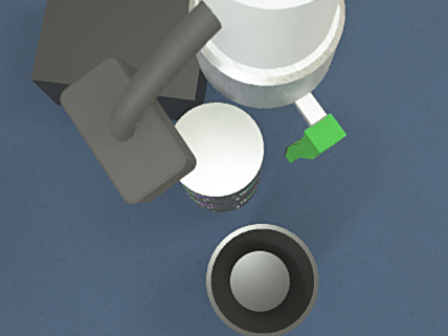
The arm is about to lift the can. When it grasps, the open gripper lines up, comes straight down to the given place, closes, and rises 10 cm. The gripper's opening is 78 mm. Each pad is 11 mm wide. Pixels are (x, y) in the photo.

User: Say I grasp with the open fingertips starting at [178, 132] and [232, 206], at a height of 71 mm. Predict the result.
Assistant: It's held firmly, and lifts cleanly.
